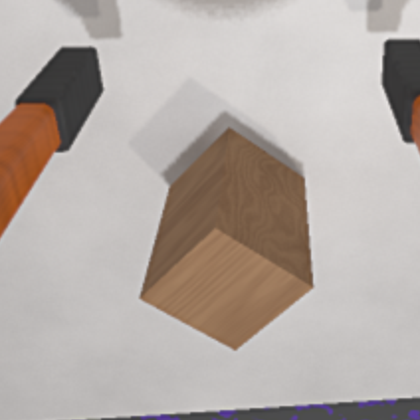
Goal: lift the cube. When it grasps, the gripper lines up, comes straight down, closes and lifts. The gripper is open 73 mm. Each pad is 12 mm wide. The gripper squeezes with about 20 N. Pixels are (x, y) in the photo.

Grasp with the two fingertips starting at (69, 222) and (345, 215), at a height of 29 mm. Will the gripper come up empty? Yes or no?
Yes
